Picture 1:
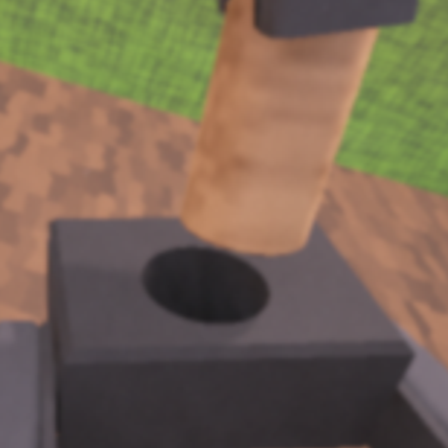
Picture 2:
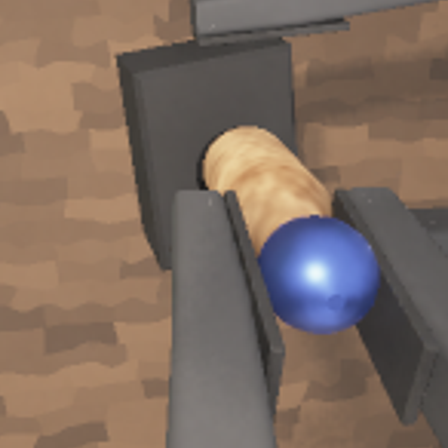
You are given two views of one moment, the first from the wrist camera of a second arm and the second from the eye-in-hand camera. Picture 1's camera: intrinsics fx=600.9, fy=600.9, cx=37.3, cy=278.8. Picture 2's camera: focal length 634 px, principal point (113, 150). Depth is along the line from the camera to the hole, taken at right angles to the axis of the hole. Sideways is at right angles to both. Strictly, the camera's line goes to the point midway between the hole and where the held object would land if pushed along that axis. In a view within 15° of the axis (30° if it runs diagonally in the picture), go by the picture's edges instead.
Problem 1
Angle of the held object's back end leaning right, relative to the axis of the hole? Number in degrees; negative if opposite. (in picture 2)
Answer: -9.4

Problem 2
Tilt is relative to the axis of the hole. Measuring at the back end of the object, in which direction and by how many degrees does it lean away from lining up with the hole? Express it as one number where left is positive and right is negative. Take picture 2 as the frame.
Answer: +9.4°

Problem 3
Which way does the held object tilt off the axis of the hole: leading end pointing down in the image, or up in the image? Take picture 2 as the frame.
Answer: Down

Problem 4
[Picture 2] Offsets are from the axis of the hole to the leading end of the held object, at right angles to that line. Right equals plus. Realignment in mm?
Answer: 2.0 mm

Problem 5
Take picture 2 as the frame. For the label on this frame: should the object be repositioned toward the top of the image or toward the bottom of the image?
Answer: Bottom
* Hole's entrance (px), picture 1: (204, 282)
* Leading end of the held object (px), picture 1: (240, 228)
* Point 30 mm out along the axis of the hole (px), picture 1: (240, 123)
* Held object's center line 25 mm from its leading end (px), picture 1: (283, 76)
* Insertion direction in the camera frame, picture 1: [-0.01, 0.79, 0.62]
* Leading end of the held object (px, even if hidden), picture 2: (245, 167)
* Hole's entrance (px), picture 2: (237, 168)
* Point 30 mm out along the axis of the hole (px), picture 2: (284, 217)
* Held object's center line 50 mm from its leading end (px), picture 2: (304, 256)
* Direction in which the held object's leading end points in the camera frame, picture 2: [0.00, -0.27, 0.96]
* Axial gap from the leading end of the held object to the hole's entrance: 10.5 mm
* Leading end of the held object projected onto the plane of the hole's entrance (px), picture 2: (230, 152)
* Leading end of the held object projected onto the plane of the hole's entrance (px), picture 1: (228, 277)

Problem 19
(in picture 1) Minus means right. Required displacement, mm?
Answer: 3.8 mm

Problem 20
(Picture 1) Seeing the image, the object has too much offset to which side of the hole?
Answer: The right

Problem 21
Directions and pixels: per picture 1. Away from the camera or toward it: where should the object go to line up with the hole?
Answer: Toward it

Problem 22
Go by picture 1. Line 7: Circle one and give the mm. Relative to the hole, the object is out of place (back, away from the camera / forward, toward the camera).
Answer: Back, away from the camera, 3.0 mm
